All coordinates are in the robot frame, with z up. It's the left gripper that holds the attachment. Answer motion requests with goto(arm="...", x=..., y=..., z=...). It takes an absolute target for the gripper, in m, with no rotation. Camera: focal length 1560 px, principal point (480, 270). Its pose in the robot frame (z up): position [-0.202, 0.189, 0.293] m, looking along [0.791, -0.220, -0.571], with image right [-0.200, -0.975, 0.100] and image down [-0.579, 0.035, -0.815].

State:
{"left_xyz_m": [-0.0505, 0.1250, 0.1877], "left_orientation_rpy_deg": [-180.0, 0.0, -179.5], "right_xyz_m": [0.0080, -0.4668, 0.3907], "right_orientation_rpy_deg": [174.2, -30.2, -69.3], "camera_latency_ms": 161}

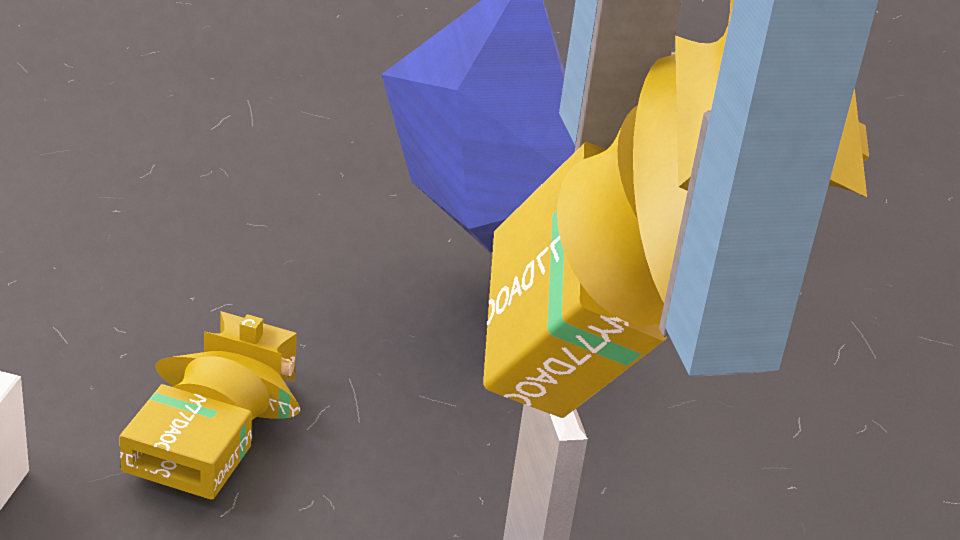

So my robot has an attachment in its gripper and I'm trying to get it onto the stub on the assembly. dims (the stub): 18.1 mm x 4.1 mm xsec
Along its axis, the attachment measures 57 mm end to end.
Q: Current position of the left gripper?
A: [-0.0505, 0.1250, 0.1877]
